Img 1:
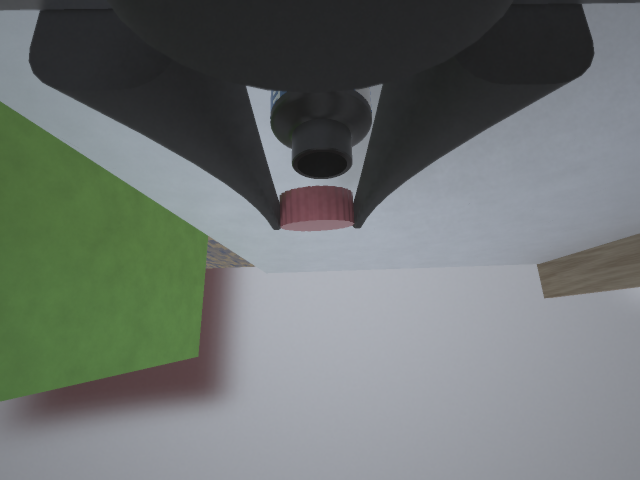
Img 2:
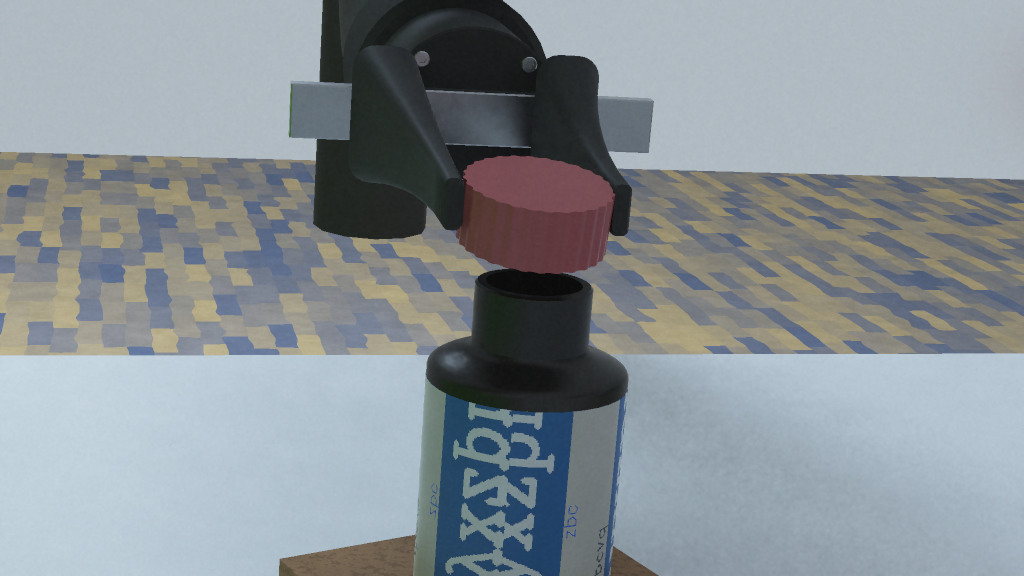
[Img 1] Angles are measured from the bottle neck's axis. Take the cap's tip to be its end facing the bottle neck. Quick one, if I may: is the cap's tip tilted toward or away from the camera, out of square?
Toward
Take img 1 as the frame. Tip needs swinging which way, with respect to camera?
Away from the camera.
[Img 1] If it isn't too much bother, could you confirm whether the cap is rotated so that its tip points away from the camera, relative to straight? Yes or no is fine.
No
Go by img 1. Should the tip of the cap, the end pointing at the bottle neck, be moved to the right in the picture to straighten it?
Yes
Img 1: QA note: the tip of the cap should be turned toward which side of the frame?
Right
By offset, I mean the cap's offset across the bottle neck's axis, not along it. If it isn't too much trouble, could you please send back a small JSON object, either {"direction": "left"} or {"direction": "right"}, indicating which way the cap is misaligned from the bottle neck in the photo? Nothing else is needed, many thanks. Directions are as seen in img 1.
{"direction": "left"}
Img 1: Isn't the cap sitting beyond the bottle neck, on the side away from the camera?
Yes
